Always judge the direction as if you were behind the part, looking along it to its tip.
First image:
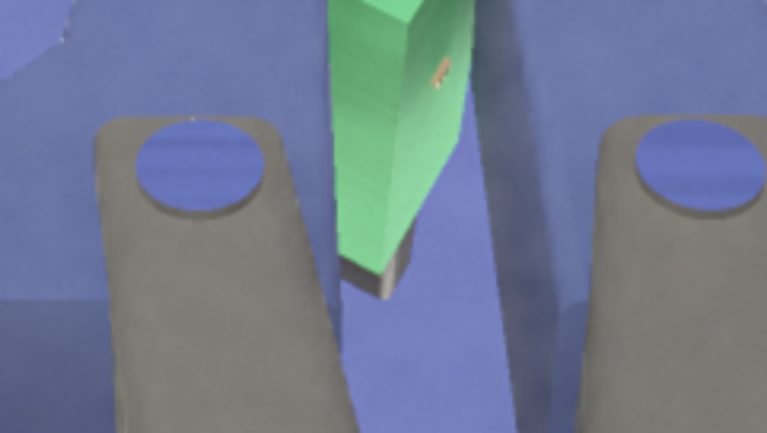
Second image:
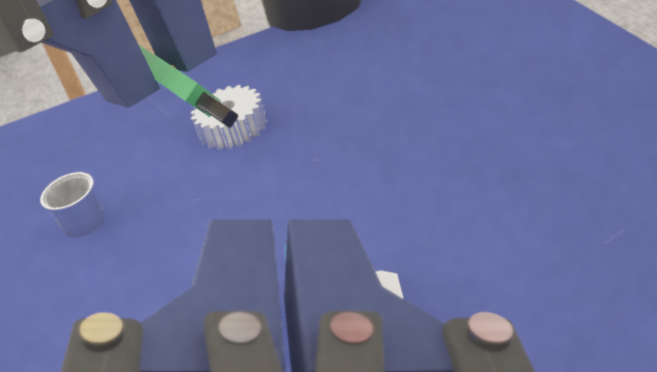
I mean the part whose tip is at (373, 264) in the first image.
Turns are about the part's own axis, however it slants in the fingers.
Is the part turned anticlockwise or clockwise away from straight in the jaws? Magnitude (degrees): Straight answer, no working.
clockwise, 30 deg
